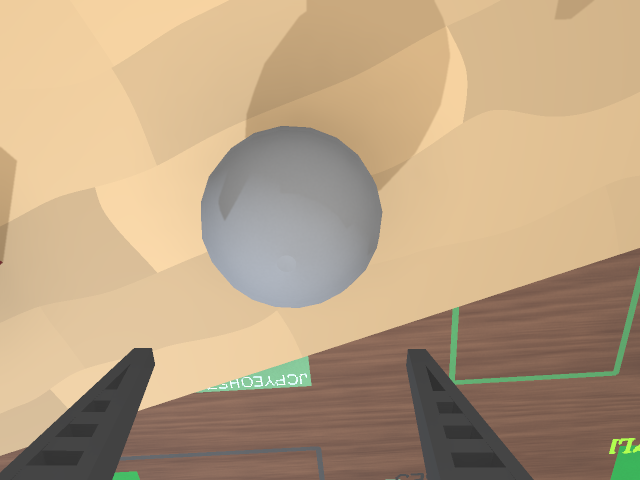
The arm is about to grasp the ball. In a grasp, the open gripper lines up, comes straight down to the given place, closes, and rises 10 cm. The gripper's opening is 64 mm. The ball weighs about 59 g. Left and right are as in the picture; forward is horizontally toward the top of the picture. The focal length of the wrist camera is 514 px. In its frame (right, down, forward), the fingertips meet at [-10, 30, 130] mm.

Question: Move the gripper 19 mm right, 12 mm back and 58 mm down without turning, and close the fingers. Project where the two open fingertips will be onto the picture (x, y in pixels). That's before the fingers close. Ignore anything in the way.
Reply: [255, 273] and [431, 273]

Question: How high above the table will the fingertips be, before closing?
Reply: 19 mm

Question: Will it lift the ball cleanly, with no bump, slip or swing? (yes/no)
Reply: no
